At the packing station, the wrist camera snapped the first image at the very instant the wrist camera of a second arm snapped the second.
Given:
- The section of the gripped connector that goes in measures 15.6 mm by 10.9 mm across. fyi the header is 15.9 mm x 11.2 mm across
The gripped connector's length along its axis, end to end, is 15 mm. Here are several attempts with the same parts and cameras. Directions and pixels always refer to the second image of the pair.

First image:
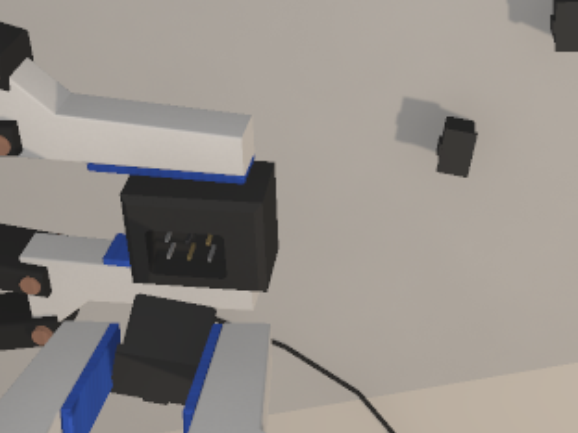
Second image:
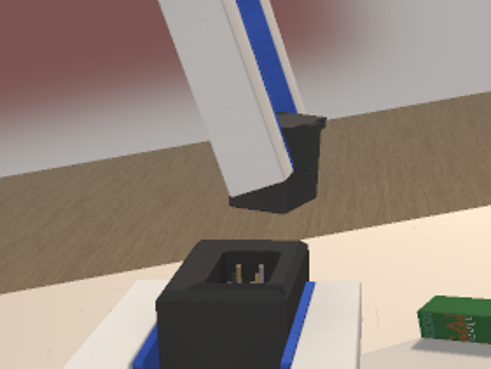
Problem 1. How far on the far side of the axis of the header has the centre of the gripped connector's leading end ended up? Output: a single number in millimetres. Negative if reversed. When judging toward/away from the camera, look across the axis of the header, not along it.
-1.2

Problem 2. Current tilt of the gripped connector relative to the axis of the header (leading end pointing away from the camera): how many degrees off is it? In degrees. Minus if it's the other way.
-4

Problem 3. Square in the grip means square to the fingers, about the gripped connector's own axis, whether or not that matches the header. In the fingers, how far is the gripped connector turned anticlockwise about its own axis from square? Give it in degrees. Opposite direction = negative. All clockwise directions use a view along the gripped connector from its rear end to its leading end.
-14

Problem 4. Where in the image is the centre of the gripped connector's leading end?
[274, 202]

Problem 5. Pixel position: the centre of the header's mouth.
[245, 266]

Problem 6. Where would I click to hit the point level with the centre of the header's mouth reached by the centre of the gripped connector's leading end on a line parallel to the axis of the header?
[276, 266]

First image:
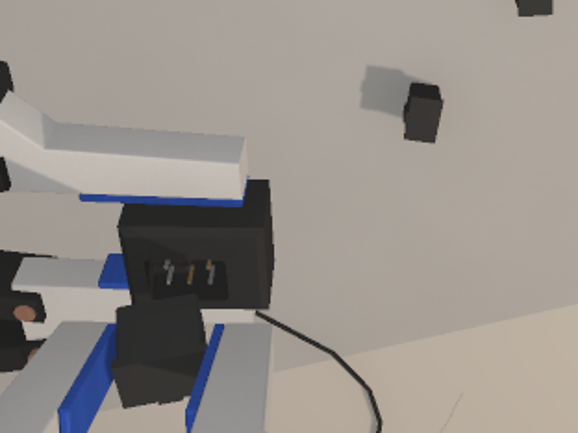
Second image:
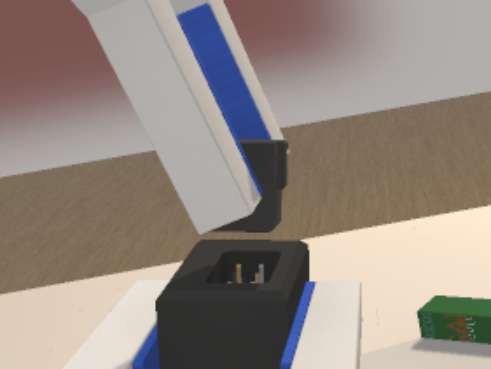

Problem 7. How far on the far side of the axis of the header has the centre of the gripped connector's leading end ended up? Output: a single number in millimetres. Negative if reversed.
-4.1

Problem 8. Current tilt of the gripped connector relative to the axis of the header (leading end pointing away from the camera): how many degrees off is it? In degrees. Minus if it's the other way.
-12

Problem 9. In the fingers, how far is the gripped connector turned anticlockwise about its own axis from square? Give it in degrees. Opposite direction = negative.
3

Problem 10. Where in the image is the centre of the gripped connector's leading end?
[246, 226]

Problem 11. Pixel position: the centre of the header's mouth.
[245, 266]

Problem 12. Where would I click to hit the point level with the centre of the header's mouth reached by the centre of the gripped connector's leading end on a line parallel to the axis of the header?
[248, 274]

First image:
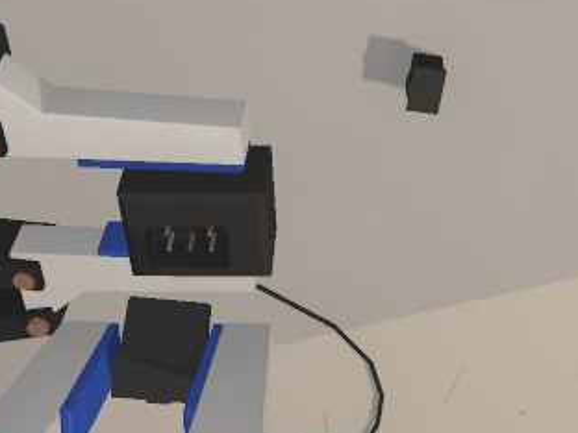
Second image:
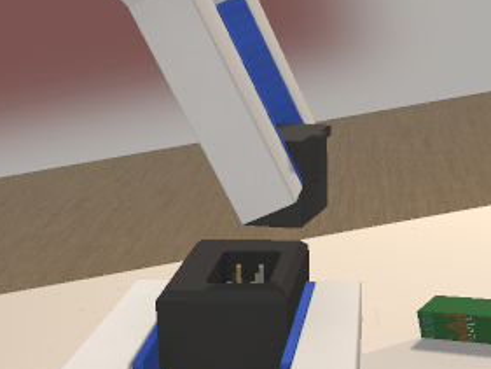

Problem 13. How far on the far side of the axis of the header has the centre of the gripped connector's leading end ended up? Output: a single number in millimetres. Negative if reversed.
-4.6

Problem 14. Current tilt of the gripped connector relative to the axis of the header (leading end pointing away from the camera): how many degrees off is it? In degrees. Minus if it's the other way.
-3

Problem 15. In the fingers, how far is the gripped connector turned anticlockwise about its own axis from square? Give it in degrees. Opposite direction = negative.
-11

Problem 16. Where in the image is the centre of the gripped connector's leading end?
[286, 215]

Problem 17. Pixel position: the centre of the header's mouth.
[245, 266]

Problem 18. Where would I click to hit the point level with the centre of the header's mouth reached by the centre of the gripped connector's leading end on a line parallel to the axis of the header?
[288, 273]

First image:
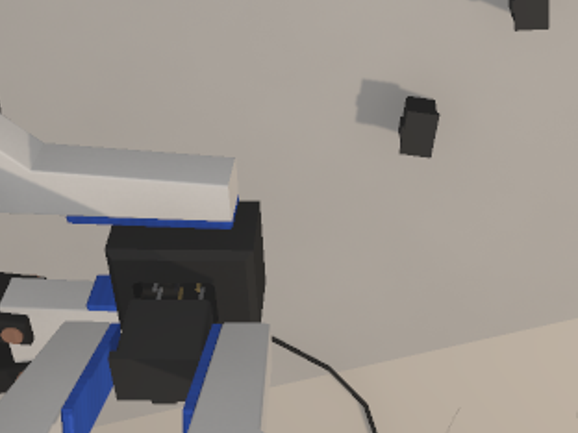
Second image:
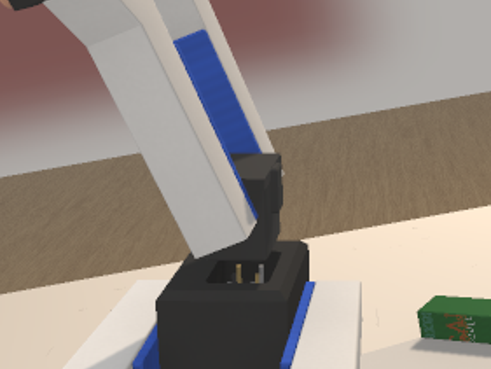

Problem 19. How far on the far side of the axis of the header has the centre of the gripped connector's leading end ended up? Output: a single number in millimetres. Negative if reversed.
0.0

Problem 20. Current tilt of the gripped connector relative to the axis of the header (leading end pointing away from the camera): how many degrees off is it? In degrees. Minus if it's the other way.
0

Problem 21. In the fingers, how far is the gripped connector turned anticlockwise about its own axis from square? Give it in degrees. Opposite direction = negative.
0

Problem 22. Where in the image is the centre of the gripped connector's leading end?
[244, 245]

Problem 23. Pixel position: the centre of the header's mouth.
[245, 266]

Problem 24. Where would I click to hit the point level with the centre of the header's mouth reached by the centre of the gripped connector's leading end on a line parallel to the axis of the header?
[245, 266]

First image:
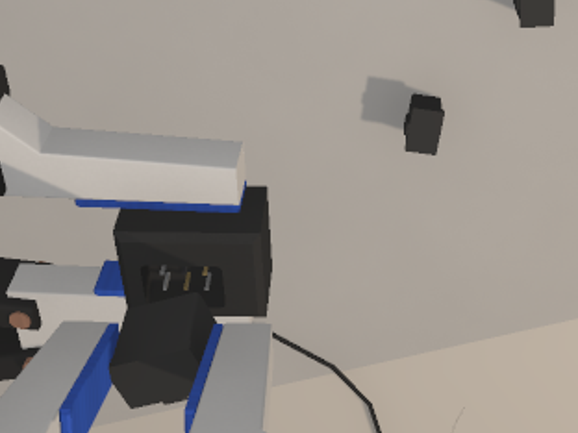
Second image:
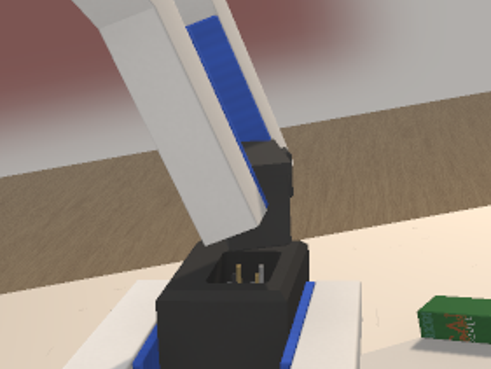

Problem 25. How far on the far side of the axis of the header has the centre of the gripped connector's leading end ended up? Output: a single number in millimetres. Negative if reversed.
-1.5

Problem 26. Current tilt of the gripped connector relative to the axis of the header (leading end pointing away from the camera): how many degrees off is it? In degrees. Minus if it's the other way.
0

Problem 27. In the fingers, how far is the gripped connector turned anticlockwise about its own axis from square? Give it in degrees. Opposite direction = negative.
19

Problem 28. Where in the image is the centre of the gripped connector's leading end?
[254, 234]

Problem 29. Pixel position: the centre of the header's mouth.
[245, 266]

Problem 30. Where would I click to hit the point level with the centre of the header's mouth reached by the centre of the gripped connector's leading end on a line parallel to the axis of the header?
[255, 268]

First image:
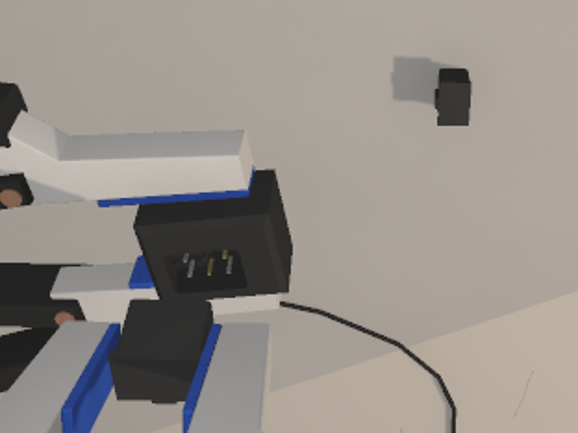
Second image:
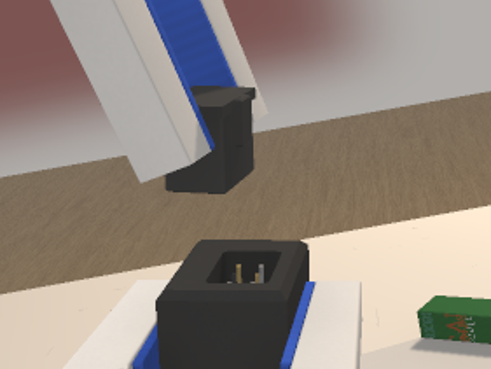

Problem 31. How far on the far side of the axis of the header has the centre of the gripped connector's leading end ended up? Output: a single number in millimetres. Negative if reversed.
-1.9

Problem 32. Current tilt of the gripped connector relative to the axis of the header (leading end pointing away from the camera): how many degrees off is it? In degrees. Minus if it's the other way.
0

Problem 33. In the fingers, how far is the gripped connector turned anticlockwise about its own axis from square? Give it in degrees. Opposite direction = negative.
0

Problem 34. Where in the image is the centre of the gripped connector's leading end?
[211, 180]

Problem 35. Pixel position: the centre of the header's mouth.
[245, 266]

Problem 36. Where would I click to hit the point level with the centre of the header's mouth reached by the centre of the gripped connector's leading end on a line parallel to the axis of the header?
[216, 272]
